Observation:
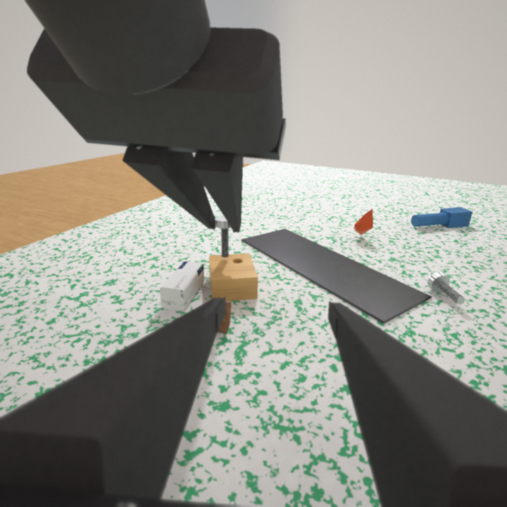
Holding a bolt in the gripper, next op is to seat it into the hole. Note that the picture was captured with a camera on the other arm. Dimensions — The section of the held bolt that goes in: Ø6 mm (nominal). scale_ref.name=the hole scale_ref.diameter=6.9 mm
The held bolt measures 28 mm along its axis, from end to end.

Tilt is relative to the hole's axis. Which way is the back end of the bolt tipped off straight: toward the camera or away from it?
The back end is tipped away from the camera.
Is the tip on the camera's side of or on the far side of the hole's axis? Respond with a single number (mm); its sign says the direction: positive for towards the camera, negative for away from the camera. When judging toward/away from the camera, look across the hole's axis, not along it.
-2.0
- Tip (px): [225, 256]
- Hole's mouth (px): [237, 260]
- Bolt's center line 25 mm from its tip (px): [224, 223]
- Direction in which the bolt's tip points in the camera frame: [-0.01, 0.95, 0.30]
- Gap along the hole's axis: 2.6 mm
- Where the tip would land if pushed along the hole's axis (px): [225, 259]
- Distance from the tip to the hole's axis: 9.4 mm
